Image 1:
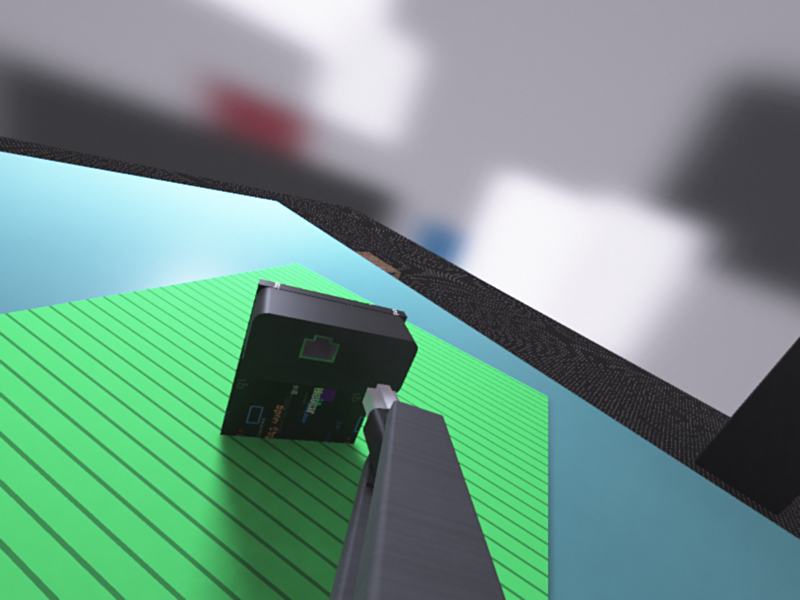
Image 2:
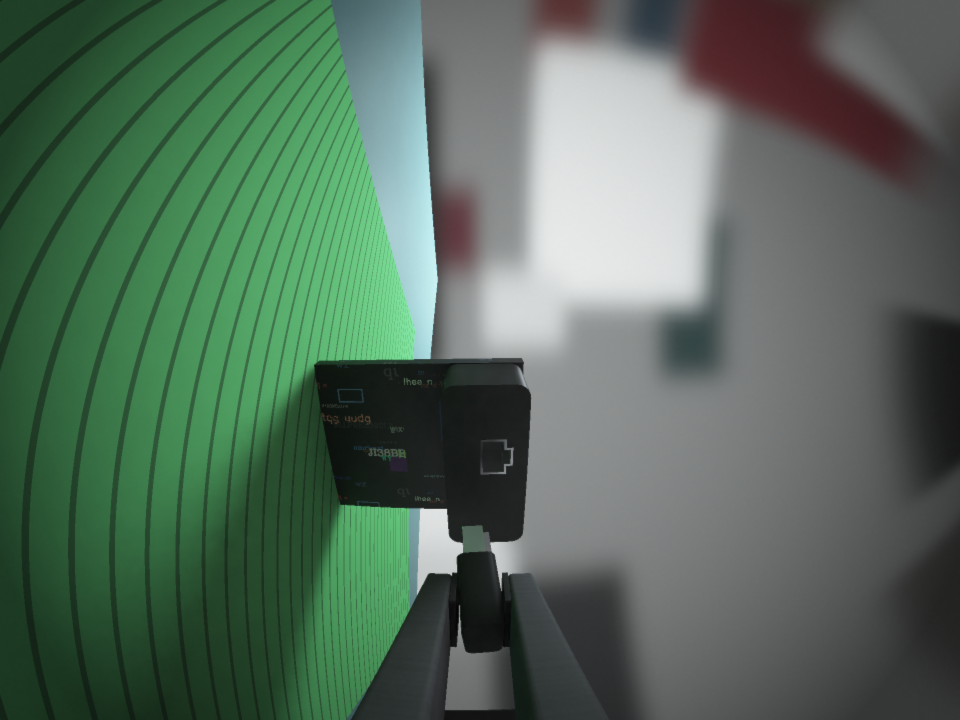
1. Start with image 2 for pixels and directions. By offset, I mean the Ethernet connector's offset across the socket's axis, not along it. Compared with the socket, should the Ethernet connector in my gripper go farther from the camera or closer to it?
It should go closer to the camera.

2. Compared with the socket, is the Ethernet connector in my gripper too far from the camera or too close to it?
It's too far from the camera.

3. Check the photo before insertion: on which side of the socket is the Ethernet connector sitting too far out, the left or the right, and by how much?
The left, 8.4 mm

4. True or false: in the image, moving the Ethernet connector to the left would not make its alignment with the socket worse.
False

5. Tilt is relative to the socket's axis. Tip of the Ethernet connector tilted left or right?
Left

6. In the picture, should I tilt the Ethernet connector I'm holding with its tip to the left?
No
